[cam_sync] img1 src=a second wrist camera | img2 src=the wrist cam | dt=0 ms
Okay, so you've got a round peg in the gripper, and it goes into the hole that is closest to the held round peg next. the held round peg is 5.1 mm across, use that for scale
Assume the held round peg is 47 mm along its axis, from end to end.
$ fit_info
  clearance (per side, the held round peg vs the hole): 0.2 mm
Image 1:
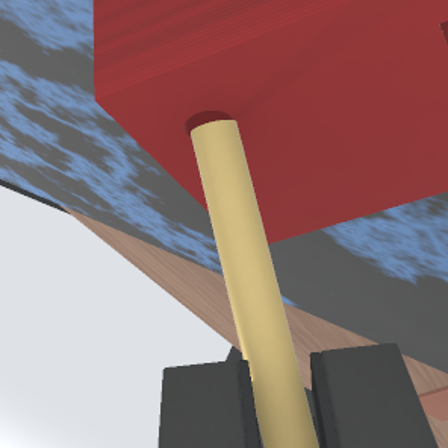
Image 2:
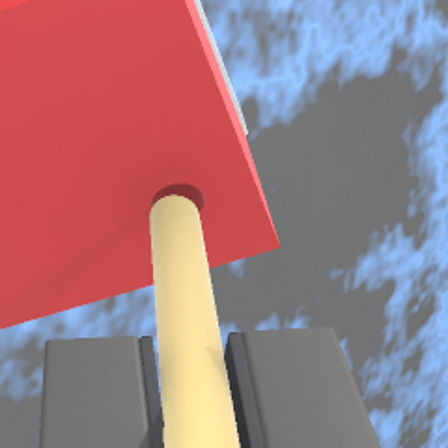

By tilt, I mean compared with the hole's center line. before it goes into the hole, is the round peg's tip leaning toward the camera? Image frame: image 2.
no
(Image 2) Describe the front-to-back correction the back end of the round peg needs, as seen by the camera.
Leaning away from the camera
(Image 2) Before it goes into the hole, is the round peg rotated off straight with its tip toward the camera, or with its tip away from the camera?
It's rotated with its tip away from the camera.
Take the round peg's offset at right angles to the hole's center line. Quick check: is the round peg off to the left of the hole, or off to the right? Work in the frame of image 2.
It's off to the left.
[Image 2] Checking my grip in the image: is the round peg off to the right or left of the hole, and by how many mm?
Left, 0.7 mm
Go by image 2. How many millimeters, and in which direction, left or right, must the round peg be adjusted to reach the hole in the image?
0.7 mm, right
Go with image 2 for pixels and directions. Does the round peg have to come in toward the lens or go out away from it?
in
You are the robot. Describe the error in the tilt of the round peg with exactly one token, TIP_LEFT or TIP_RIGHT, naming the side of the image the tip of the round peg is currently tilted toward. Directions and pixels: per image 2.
TIP_RIGHT
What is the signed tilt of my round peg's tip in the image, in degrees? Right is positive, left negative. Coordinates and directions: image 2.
2.0°
